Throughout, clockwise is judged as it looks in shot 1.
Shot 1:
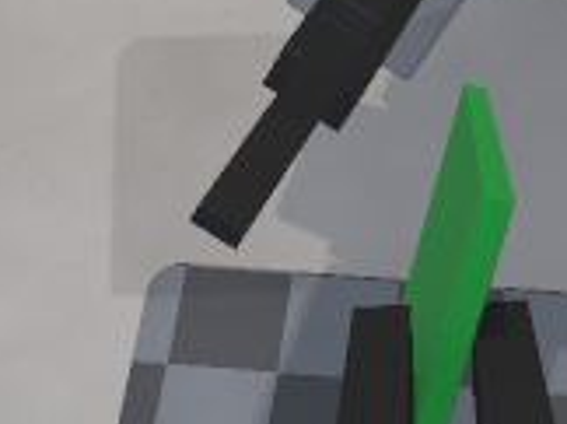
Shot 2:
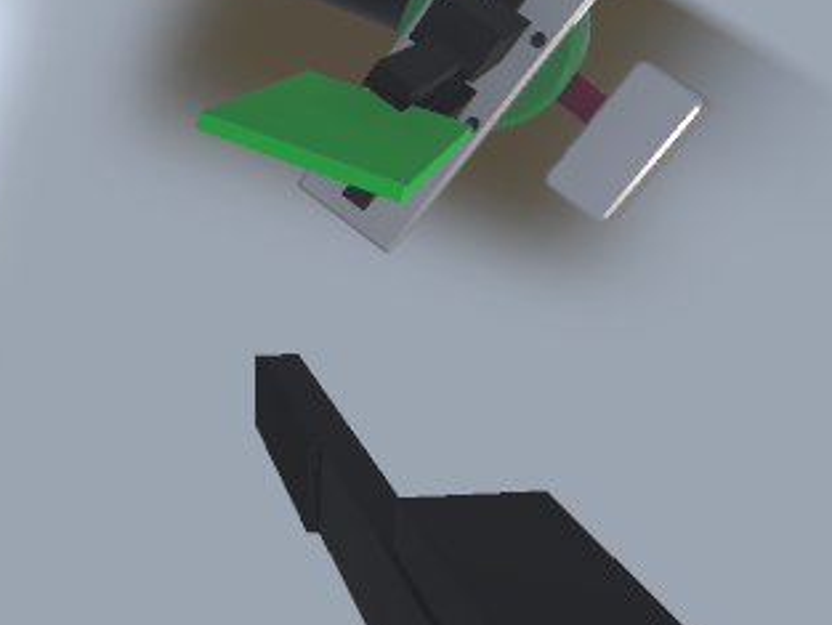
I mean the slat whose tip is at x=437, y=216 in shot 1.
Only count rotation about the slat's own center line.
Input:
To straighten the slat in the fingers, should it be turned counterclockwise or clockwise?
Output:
counterclockwise
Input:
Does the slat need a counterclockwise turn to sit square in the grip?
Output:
yes
